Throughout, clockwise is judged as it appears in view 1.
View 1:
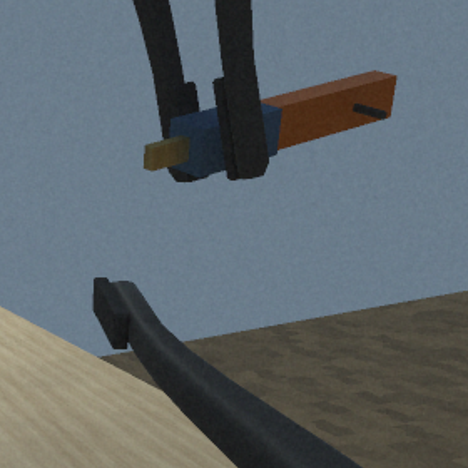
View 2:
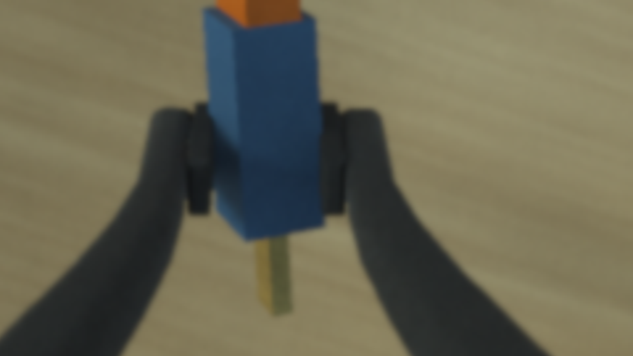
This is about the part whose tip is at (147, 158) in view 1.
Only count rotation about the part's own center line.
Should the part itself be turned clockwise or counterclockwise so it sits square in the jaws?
counterclockwise
